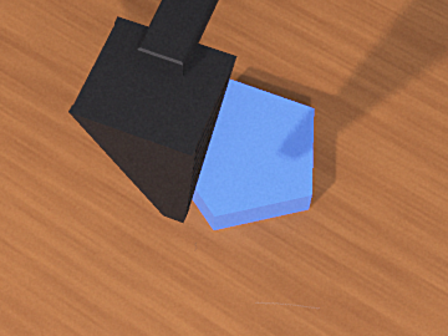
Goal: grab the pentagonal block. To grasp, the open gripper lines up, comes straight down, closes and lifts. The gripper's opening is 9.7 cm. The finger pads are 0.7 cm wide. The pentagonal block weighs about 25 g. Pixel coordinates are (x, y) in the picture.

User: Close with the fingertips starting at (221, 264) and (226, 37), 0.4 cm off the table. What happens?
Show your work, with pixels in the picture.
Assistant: Way in: clear.
The fingers overlap it by 0.9 cm from their tips.
Width at the pads: 5.8 cm
Once gripped, the pads press on it about 5° from head-on.
Weight: about 25 g
Center of mass: (244, 153), 0.8 cm horizontally from the middle of where it's gripped
The pads can hold that.
Answer: It's held firmly, and lifts cleanly.
